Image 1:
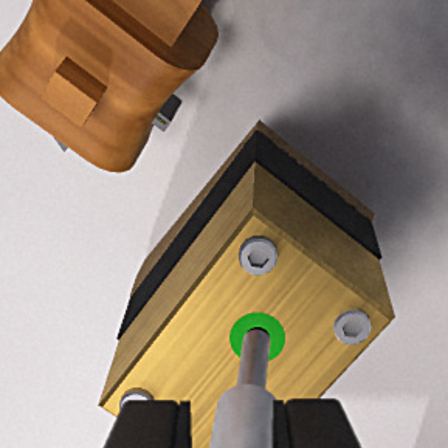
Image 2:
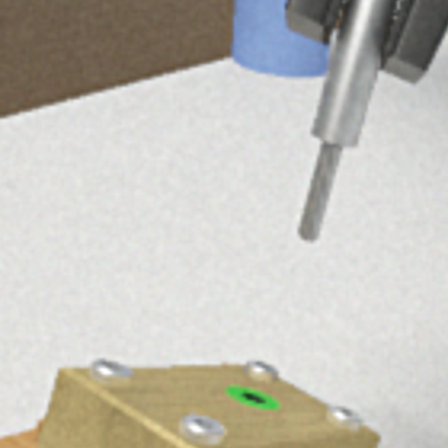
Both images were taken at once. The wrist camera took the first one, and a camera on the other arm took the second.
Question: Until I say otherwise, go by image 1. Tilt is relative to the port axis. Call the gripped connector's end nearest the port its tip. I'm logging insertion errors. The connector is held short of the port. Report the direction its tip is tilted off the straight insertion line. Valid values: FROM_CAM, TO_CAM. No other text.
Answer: TO_CAM
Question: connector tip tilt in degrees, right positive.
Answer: 2.8
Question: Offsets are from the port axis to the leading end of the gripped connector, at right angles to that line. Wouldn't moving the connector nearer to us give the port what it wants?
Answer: No
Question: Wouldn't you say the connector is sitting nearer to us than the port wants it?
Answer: Yes
